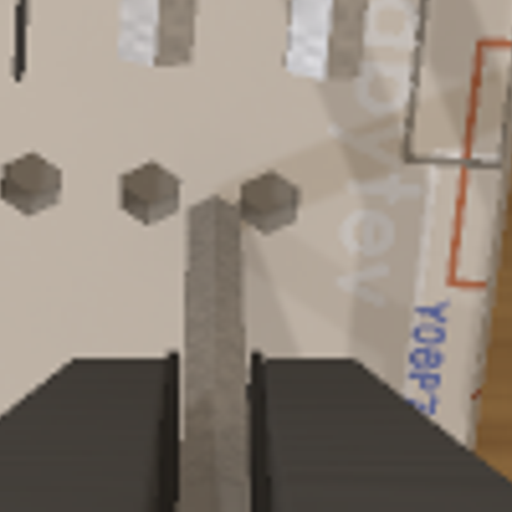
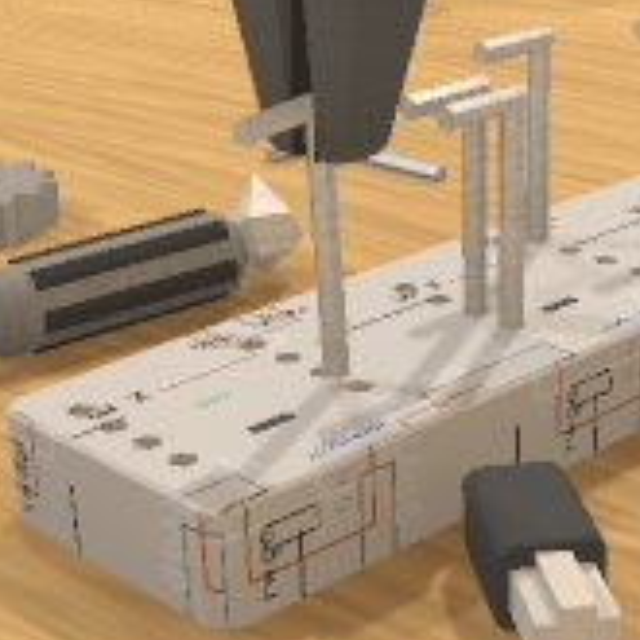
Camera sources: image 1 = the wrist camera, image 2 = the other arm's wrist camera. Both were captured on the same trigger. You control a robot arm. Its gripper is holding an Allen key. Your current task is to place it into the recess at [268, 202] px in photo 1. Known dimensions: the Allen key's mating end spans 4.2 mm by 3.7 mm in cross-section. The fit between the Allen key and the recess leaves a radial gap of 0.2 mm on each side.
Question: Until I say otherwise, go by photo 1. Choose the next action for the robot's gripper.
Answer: Swing the Allen key's rear end 3 deg closer to the camera, pivoting on its tip. Turn it 4 deg clockwise, as seen from its rear end. Move the Allen key 4 mm right and 1 mm closer to the camera. Then guide it straight in.
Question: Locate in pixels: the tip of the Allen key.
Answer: (213, 221)
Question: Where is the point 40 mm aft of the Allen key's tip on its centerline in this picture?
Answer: (214, 501)
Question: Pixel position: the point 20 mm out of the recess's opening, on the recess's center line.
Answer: (276, 303)
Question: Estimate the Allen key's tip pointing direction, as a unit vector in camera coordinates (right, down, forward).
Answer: [0.00, -0.38, 0.93]
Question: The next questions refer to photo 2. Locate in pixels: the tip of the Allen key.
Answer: (336, 374)
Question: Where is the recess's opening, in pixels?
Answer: (359, 386)
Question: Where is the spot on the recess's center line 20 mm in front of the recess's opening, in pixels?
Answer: (355, 264)
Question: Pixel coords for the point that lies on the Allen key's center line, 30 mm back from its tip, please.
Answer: (323, 192)
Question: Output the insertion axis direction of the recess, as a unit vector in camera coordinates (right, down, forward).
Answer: [0.01, 0.89, 0.45]
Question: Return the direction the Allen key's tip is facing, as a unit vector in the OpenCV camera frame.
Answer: [0.05, 0.87, 0.49]
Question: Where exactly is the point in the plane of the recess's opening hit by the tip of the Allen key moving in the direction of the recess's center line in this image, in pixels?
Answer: (337, 382)
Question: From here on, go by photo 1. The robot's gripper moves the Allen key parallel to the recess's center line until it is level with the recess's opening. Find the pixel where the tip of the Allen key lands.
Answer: (213, 215)
